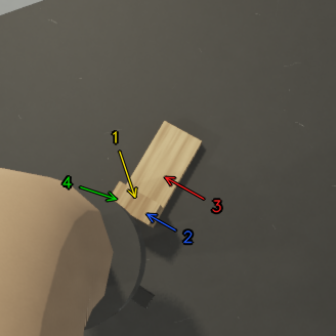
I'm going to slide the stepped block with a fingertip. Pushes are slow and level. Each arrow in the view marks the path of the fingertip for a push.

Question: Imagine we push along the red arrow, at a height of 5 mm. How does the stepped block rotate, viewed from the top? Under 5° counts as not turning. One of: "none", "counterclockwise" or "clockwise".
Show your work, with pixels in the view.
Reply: The push goes from (203, 198) to (165, 177).
In the view, it goes mostly left.
The center of mass is at (149, 185).
The push's line passes above the center of mass.
Pushing left, above the center of mass, turns it counterclockwise.
Answer: counterclockwise
